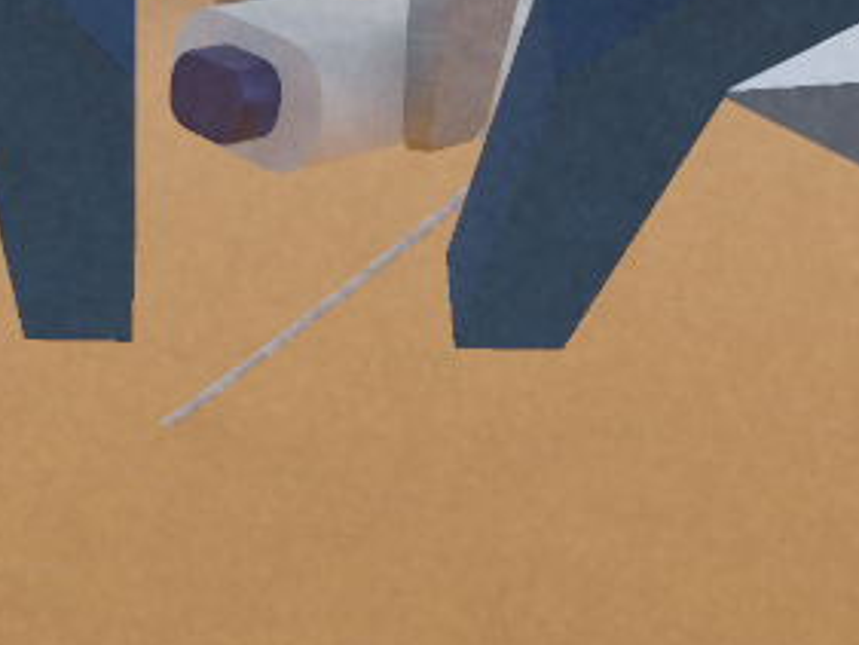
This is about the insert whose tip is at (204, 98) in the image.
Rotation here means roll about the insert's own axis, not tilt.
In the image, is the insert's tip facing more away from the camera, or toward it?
toward
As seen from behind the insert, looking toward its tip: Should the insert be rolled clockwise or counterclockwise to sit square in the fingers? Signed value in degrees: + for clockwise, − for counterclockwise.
12
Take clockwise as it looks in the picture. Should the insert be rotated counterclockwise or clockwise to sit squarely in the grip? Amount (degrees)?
counterclockwise, 12°
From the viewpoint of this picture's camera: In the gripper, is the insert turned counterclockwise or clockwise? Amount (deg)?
clockwise, 12°
